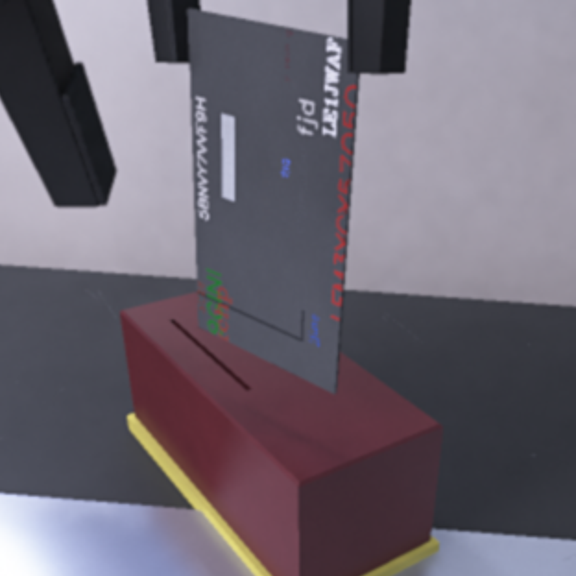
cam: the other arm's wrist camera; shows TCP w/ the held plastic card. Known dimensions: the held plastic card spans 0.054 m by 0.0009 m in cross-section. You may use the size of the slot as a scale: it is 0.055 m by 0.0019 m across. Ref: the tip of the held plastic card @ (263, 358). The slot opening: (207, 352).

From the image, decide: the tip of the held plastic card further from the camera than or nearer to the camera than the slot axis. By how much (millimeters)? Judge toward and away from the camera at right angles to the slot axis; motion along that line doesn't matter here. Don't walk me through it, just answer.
35.6 mm nearer
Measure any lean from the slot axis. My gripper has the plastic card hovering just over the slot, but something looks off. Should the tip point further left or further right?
Further right.
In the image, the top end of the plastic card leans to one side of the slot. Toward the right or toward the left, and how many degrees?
Toward the right, 3°
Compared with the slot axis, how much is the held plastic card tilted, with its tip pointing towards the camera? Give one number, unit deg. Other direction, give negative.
1
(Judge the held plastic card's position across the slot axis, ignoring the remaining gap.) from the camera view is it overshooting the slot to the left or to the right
to the right
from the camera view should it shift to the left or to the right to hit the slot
to the left
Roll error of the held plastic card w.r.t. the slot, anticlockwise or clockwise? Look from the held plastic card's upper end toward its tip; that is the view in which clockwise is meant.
anticlockwise
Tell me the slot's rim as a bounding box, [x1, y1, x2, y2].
[169, 319, 251, 389]
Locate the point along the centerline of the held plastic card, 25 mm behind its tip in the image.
(264, 275)
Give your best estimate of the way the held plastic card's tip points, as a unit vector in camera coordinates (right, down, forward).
[-0.08, 0.85, 0.52]
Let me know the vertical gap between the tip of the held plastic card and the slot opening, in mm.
17.1
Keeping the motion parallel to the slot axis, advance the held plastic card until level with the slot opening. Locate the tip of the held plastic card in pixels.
(265, 408)
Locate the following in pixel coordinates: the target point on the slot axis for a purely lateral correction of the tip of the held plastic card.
(203, 305)
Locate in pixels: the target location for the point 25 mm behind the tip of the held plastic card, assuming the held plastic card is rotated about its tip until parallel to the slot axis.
(260, 276)
